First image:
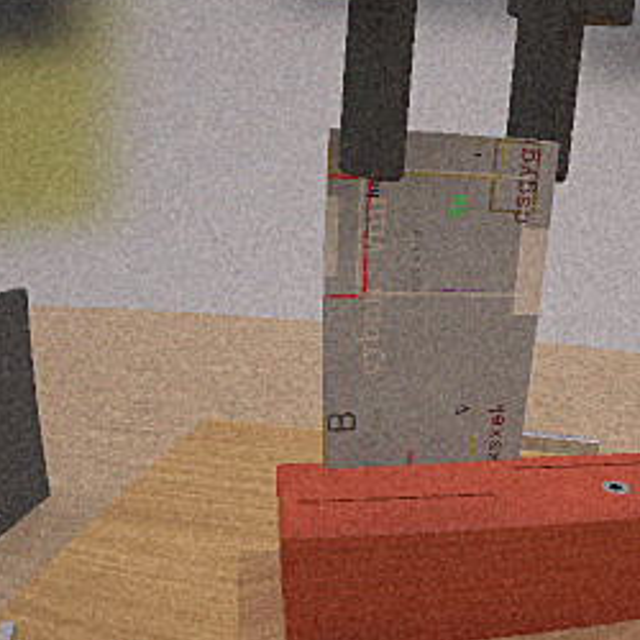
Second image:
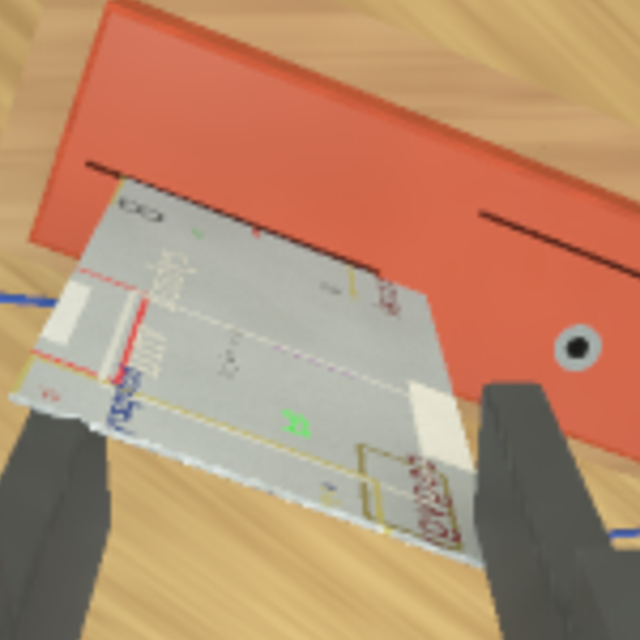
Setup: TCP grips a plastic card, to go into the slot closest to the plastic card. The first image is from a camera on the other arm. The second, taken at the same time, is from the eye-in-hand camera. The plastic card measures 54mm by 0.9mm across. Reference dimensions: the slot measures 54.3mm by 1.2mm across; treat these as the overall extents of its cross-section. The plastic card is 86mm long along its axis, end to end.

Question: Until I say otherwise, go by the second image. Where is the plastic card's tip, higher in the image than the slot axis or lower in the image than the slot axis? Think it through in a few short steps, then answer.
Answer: Tip at [276, 239], slot at [236, 219]
Gap along the axis ≈ 9.5 mm
Pushed straight in, it lands at [274, 227]
Its miss has a component of 8.2 px toward the bottom of the picture
Scale that way ≈ 5.71 px/mm
Offset = 8.2 / 5.71 = 1.4 mm
Answer: lower
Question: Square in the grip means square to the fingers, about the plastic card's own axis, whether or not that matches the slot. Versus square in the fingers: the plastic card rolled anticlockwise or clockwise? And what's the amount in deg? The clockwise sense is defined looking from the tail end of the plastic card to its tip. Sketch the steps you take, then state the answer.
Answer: Across its tip, its midline runs from [130, 182] to [417, 294]
Square in the fingers, that would run from [122, 239] to [430, 239]
So it's rolled about 22° clockwise
Answer: clockwise, 22°
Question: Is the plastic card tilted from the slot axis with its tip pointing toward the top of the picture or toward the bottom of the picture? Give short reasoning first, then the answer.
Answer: Tip at [276, 239]
50 mm back along its center line: [270, 354]
If it were straight, that would be at [294, 324]
The difference has a component of 30.0 px toward the bottom of the picture
At about 7.45 px/mm, that's 30.0 / 7.45 = 4.0 mm
Its tail end leans asin(4.0 / 50) = 5° that way, so its tip points toward the top of the picture
Answer: up
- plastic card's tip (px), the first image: [423, 464]
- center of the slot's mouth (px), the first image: [398, 498]
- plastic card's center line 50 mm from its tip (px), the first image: [436, 282]
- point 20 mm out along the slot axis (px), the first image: [402, 429]
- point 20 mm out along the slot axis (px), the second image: [238, 245]
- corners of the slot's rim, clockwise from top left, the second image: [93, 162], [376, 268], [373, 275], [91, 168]
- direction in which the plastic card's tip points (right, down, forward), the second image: [0.00, -0.40, 0.92]
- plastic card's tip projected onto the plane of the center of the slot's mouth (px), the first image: [421, 495]
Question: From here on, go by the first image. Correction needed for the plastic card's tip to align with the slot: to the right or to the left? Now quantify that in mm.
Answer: left, 6.1 mm
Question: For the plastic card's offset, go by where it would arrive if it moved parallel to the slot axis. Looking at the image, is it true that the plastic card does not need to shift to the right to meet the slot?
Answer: Yes
